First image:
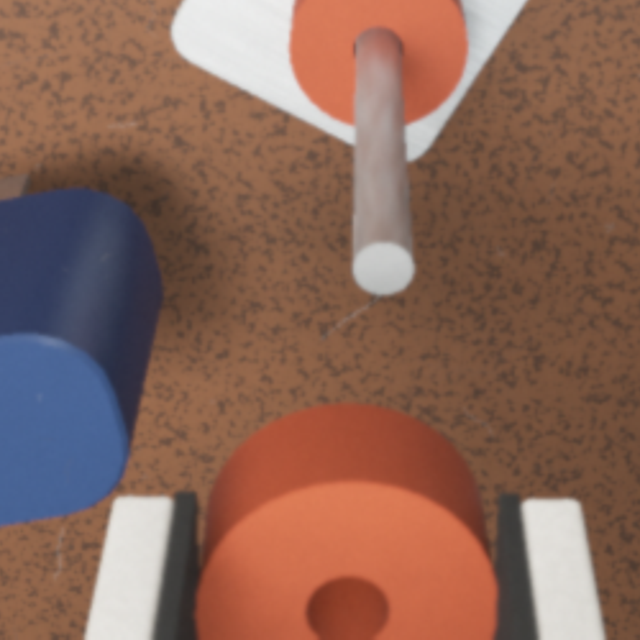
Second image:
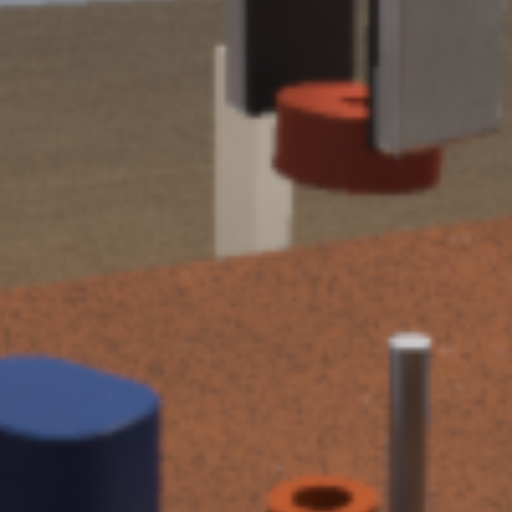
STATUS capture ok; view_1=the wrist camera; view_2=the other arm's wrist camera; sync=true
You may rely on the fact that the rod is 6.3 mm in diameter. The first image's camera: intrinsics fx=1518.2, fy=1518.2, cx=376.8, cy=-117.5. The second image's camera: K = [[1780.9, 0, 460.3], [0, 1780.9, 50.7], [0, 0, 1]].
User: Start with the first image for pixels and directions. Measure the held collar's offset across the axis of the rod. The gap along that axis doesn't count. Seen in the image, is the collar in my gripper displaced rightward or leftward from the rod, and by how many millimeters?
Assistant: Leftward, 4 mm
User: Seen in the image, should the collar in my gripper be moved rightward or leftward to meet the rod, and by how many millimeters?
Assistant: Rightward, 4 mm
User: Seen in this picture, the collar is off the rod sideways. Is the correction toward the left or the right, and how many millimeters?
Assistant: Toward the right, 4 mm
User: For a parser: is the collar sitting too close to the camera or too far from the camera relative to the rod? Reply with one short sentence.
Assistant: It is too far from the camera.
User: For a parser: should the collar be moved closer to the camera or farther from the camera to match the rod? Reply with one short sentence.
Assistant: It should be moved closer to the camera.
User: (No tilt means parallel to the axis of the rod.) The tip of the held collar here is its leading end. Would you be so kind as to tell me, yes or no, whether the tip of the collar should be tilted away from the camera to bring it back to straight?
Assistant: No
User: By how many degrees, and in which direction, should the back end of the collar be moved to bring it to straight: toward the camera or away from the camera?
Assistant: 3°, away from the camera
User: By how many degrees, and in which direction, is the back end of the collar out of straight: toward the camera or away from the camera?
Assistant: 3°, toward the camera
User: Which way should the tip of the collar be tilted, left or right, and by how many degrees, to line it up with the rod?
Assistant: Right, 2 degrees
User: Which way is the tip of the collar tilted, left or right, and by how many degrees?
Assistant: Left, 2 degrees
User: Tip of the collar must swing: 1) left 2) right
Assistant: 2
